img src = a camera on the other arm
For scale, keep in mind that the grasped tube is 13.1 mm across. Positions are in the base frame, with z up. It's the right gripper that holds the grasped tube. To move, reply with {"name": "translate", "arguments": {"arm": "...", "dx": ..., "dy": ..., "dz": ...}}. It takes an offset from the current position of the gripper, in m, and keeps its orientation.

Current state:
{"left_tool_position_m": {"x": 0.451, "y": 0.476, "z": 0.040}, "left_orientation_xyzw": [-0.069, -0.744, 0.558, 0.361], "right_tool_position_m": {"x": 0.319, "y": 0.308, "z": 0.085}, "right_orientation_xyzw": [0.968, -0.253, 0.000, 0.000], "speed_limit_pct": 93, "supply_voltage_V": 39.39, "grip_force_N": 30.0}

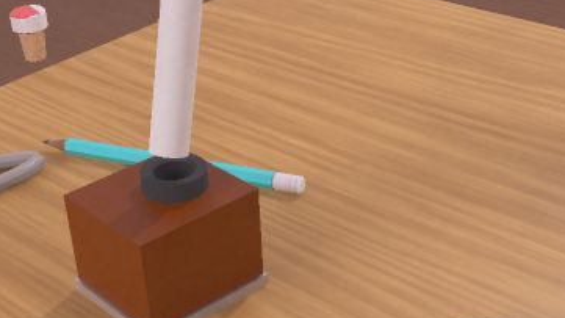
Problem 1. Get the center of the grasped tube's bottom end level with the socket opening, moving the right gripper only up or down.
{"name": "translate", "arguments": {"arm": "right", "dx": 0.000, "dy": 0.000, "dz": -0.008}}

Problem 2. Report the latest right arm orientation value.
[0.968, -0.253, 0.000, 0.000]
